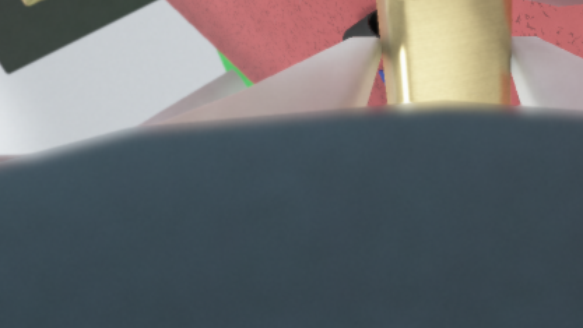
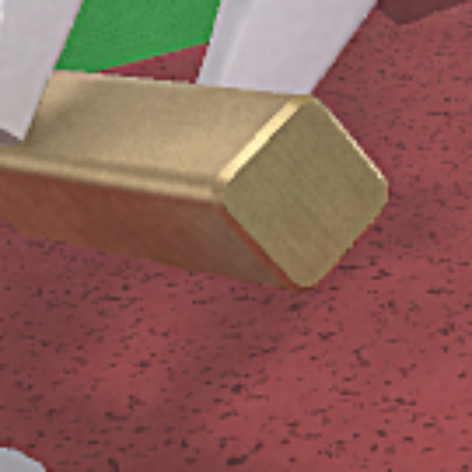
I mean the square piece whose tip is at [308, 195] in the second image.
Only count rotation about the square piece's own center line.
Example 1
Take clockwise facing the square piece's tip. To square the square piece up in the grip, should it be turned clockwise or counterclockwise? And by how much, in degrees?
14° counterclockwise

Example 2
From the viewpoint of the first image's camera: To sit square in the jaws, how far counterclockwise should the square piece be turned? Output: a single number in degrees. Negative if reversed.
-14

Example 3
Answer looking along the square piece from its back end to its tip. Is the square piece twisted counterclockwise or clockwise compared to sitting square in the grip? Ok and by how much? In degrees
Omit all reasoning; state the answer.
14° counterclockwise

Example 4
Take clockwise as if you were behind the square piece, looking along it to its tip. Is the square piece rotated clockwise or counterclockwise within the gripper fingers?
counterclockwise
